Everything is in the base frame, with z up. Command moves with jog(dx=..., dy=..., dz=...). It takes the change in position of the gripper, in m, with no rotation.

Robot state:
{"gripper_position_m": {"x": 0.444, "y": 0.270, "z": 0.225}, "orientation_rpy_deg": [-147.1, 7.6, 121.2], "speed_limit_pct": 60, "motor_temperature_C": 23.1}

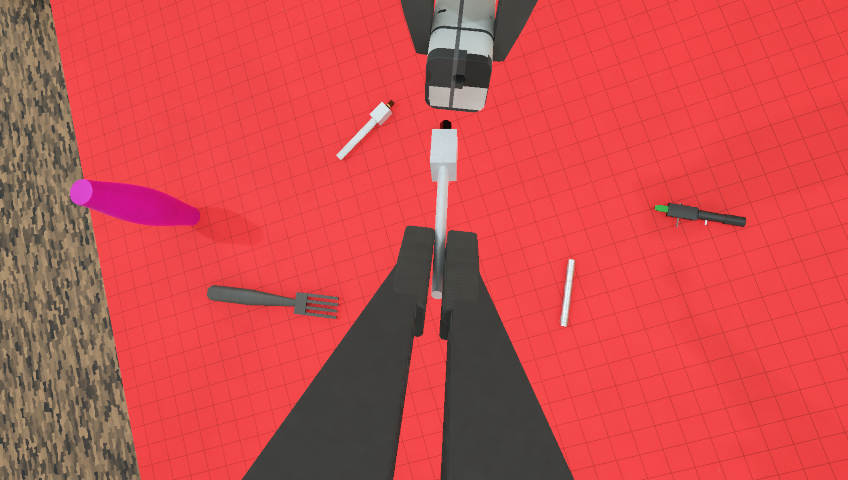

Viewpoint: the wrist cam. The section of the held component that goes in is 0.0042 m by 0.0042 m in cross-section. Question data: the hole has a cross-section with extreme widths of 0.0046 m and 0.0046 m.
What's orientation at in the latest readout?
[-147.1, 7.6, 121.2]
